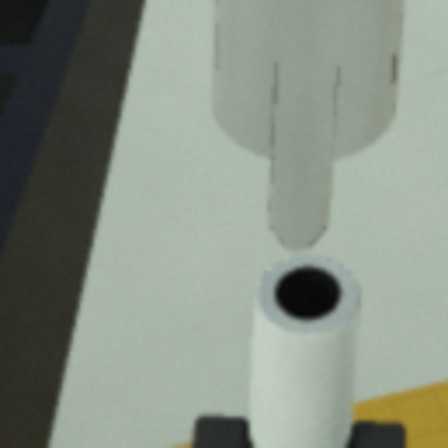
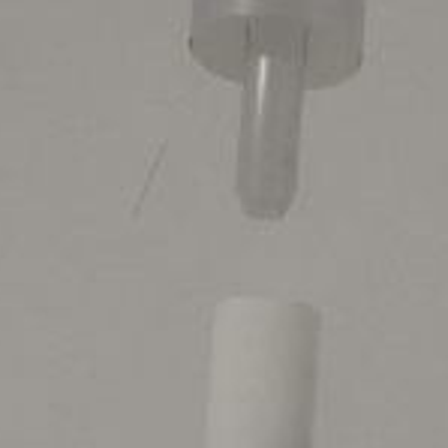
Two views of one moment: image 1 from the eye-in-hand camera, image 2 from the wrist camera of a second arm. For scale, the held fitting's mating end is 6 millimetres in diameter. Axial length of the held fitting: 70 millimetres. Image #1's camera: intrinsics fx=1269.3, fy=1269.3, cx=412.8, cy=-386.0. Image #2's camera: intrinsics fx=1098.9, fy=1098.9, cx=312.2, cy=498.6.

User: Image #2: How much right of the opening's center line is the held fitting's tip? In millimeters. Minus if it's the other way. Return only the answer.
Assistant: -1.3

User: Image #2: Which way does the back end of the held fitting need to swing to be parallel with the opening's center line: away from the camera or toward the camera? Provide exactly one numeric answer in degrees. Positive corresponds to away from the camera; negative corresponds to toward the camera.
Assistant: 0

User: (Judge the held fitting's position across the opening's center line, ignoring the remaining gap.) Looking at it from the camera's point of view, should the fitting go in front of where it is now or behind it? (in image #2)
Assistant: behind

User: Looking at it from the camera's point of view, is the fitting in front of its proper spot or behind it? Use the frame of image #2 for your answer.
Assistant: front
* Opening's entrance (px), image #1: [307, 292]
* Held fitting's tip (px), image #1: [297, 236]
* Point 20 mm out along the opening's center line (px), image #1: [317, 129]
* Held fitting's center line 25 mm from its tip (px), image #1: [309, 17]
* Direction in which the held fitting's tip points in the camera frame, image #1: [-0.07, 0.95, 0.30]
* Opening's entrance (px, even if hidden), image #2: [269, 307]
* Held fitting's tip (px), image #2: [263, 214]
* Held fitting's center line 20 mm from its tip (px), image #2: [278, 18]
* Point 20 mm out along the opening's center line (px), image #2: [283, 113]
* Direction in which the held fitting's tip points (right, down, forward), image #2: [-0.07, 1.00, -0.04]
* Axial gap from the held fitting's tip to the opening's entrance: 8.9 mm
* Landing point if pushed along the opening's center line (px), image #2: [256, 302]
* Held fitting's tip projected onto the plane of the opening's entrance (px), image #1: [294, 307]

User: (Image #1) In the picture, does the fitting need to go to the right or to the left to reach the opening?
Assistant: It needs to go to the right.
